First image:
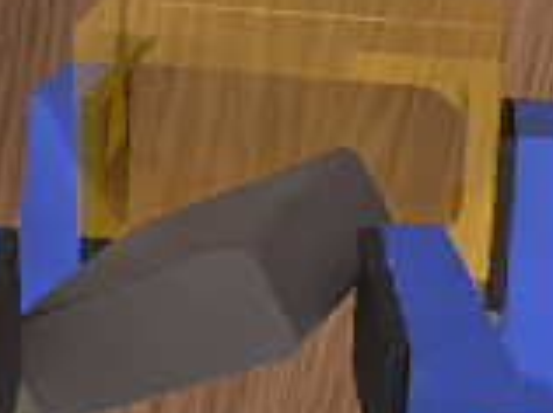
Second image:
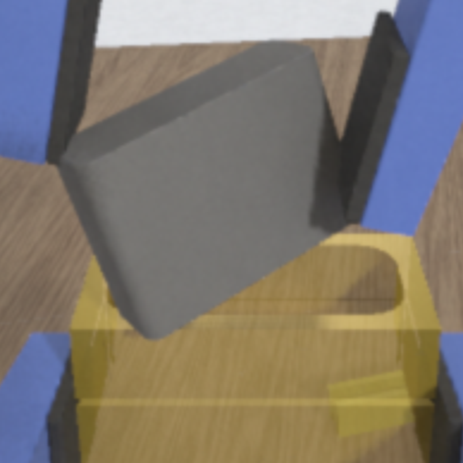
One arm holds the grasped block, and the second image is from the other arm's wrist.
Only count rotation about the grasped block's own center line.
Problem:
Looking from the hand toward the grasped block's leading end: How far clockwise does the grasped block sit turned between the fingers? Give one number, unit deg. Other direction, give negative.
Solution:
-32
